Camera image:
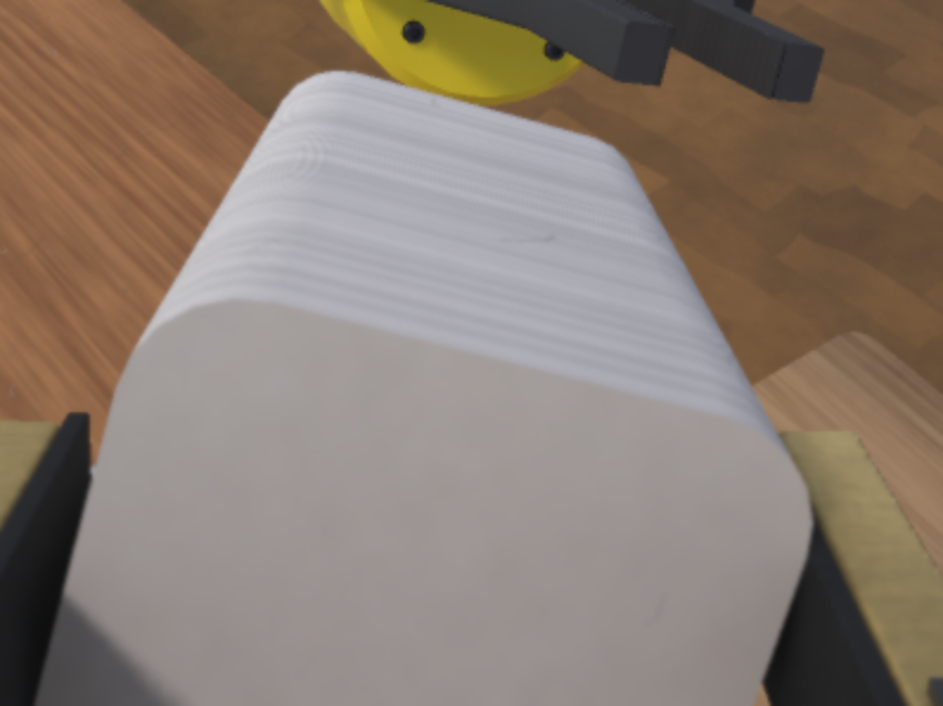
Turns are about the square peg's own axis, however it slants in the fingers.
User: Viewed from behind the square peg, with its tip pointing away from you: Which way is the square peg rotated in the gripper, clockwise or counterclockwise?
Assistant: clockwise
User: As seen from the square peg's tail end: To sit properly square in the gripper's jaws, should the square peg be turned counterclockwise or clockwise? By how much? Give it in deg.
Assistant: counterclockwise, 14 deg
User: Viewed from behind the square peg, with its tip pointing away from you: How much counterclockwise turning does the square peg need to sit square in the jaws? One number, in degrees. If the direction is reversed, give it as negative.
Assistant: 14
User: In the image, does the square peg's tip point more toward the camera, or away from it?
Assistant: away
